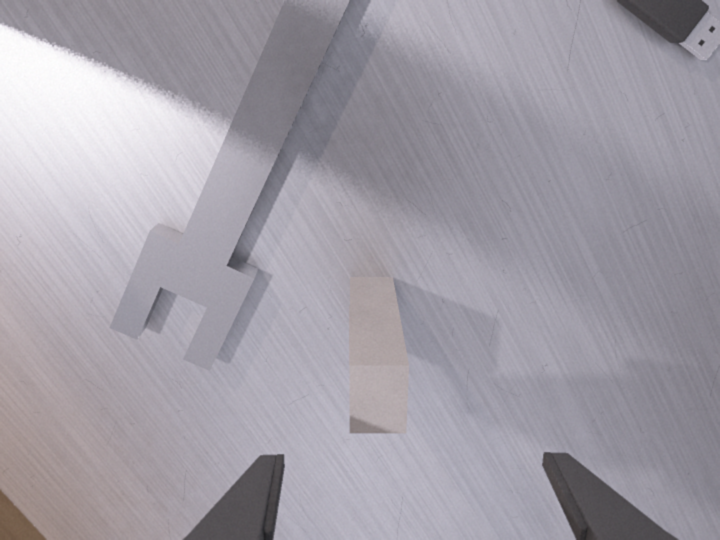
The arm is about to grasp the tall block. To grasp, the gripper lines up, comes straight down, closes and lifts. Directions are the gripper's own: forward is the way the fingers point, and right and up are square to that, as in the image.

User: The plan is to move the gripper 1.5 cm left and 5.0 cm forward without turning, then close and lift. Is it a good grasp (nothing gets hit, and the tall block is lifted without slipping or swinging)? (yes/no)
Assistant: yes

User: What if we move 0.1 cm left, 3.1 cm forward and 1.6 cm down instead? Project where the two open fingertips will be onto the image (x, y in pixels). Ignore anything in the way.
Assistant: [294, 444] and [506, 442]

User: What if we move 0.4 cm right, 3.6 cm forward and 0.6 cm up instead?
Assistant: [309, 369] and [524, 368]

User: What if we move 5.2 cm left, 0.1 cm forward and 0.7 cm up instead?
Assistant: [78, 435] and [341, 434]

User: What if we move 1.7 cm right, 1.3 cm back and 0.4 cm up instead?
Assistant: [350, 478] and [631, 476]

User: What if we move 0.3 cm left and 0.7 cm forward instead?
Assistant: [274, 443] and [522, 442]

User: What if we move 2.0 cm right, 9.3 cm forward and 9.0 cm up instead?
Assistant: [357, 77] and [546, 77]

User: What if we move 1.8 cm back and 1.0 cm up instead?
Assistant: [275, 471] and [568, 469]
